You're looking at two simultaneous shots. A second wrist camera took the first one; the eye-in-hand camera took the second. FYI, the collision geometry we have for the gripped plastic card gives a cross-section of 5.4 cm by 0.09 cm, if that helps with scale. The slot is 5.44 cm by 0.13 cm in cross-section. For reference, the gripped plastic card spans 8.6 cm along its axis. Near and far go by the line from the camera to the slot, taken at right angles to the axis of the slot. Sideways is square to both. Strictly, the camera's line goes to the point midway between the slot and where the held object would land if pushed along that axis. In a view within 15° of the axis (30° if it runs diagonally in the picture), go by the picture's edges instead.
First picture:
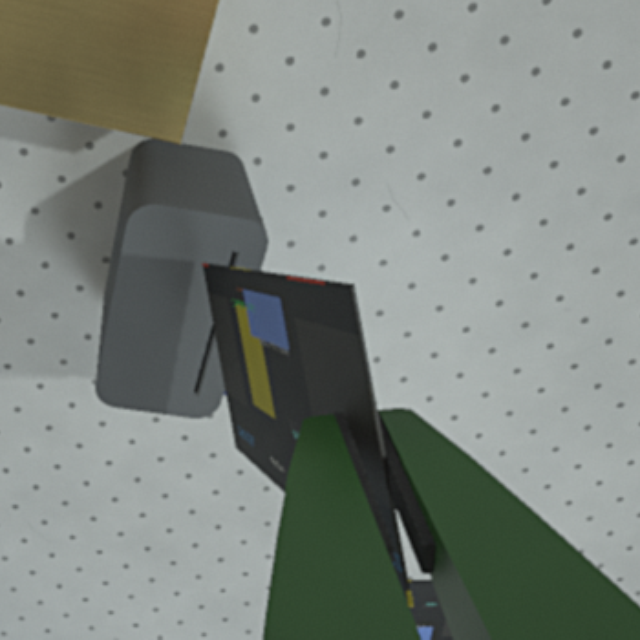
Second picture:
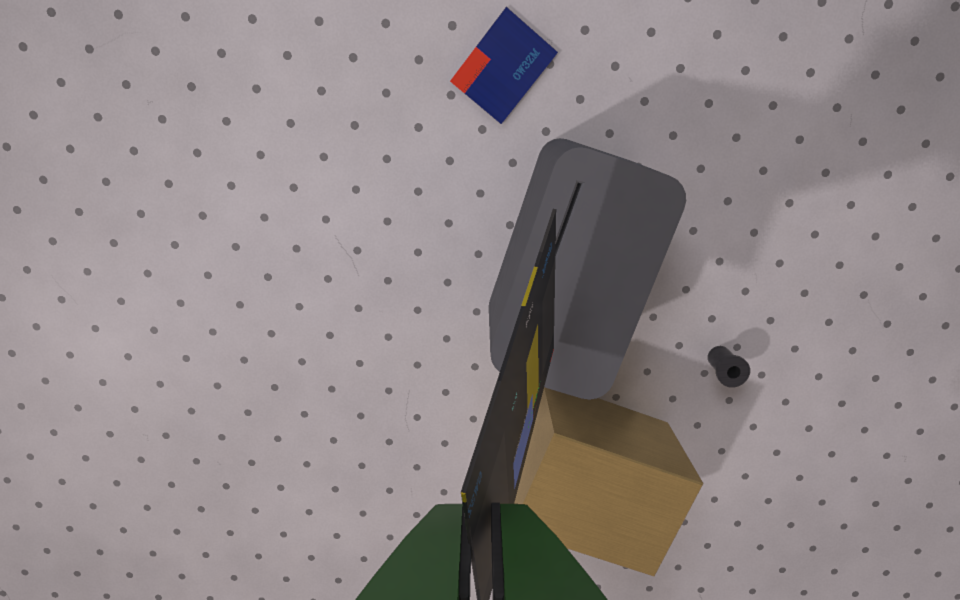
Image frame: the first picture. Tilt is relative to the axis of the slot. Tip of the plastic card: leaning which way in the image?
Left
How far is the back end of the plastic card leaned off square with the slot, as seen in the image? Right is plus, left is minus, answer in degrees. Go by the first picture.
16°
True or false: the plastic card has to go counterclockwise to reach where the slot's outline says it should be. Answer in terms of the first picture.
False.
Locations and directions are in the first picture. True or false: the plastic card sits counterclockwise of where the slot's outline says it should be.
True.
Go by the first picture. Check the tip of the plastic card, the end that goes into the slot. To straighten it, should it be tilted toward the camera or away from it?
Toward the camera
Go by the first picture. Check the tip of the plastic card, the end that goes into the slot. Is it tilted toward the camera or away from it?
Away from it
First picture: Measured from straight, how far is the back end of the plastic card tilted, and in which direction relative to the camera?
27°, toward the camera
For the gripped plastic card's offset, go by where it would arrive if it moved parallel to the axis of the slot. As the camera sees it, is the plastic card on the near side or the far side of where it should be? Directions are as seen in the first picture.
the near side
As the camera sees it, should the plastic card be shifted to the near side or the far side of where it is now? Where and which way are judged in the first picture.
the far side
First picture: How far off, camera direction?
1.7 mm too close to the camera.
